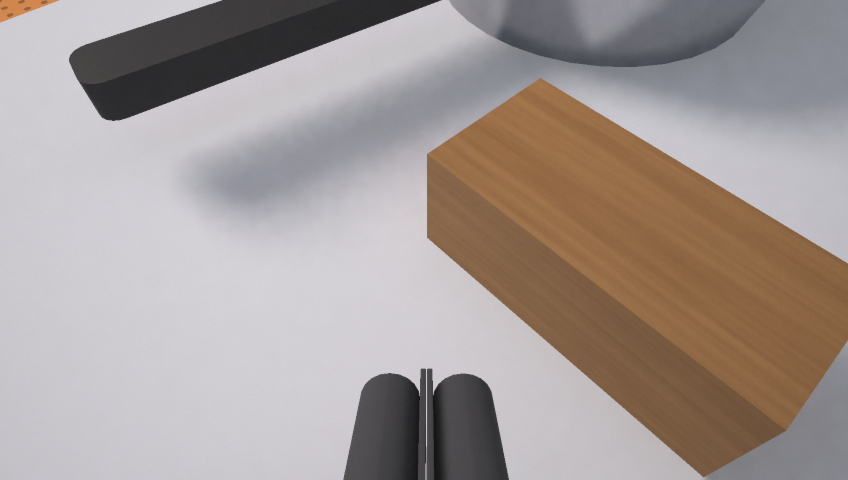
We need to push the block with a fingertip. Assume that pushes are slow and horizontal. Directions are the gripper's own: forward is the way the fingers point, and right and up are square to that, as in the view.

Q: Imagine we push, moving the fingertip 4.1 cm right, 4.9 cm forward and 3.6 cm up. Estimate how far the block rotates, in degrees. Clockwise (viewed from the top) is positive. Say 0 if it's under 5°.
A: 34

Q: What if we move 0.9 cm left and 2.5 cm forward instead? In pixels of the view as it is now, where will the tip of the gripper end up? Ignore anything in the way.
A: (391, 354)

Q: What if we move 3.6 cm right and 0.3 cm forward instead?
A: (596, 407)
